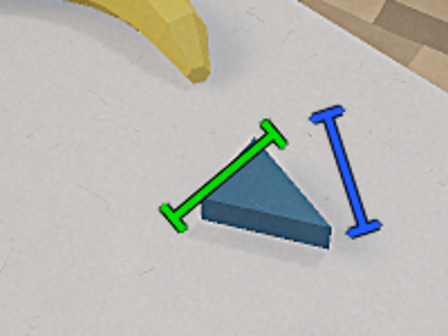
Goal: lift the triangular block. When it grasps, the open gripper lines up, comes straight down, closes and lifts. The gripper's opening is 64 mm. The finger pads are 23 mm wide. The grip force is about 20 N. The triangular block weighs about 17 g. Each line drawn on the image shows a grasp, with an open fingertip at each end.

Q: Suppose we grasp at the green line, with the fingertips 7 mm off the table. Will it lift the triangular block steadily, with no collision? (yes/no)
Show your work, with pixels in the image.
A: Open fingertips: [173, 218] and [273, 133]
Way in: clear.
The fingers overlap it by 10 mm from their tips.
Width at the pads: 39 mm
Once gripped, the pads press on it head-on.
Weight: about 17 g
Center of mass: [261, 197], 16 mm horizontally from the middle of where it's gripped
The pads can hold that.
Answer: yes
